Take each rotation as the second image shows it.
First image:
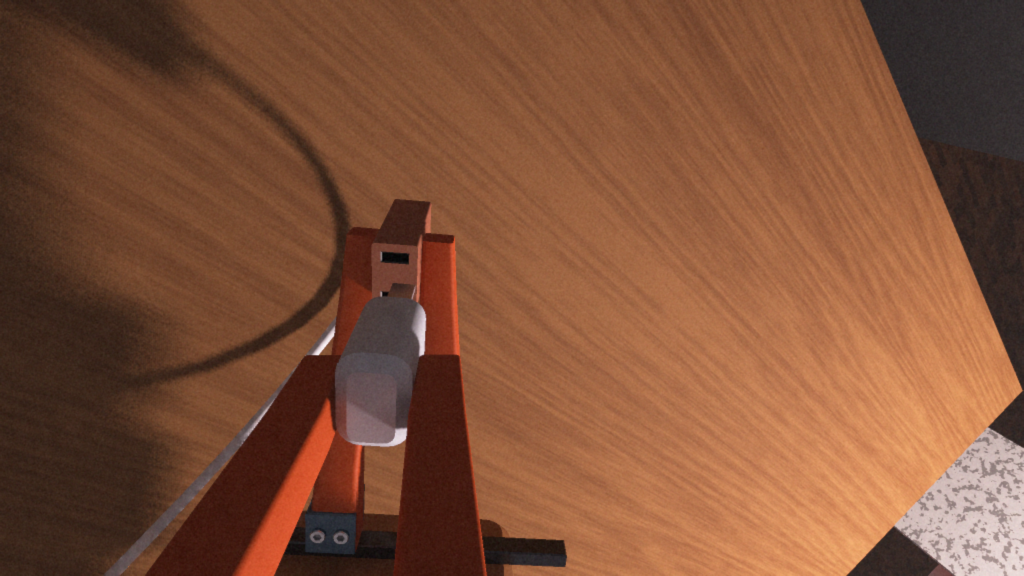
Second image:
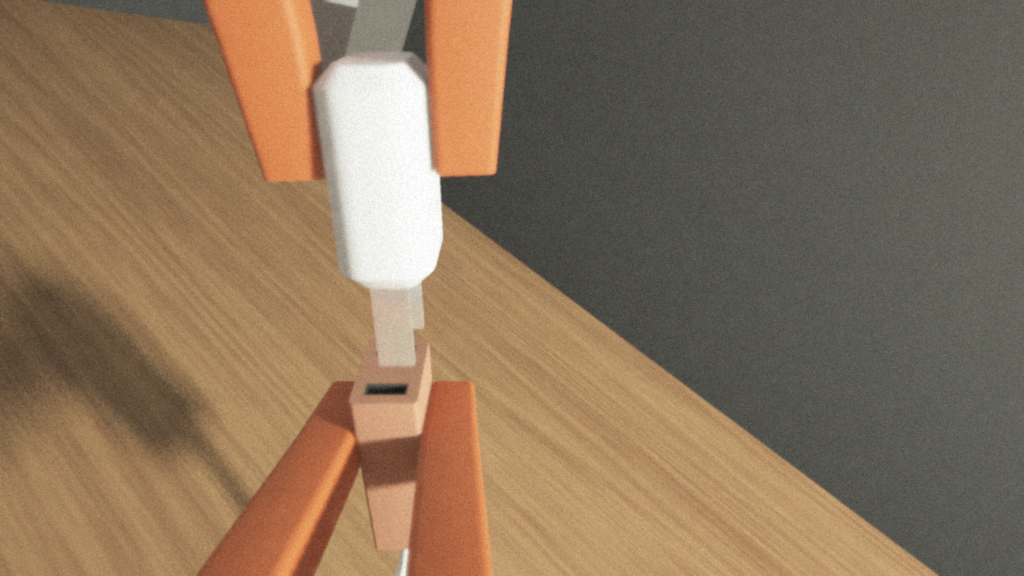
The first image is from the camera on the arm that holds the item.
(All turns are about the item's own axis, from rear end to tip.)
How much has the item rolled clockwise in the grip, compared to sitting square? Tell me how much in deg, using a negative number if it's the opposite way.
5
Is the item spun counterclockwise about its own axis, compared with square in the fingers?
no
